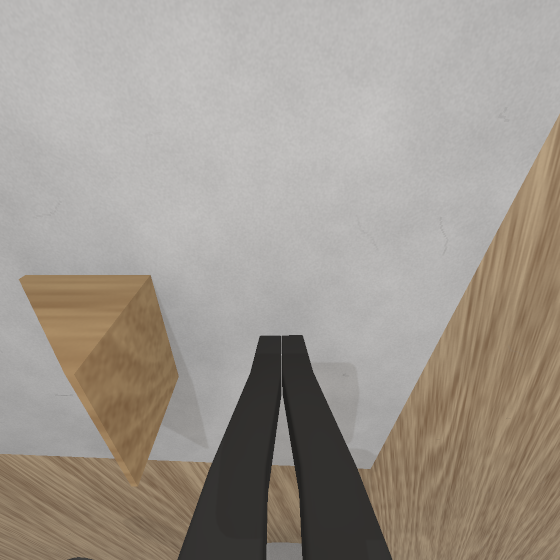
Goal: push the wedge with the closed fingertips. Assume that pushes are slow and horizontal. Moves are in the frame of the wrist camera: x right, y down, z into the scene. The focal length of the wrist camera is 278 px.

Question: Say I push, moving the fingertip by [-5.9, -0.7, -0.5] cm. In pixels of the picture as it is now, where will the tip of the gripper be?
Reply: [114, 329]

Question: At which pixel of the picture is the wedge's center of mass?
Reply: [108, 360]

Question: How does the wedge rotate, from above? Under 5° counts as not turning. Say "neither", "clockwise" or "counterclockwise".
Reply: counterclockwise

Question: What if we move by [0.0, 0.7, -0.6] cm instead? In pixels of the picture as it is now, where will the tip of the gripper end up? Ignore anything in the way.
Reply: [281, 369]
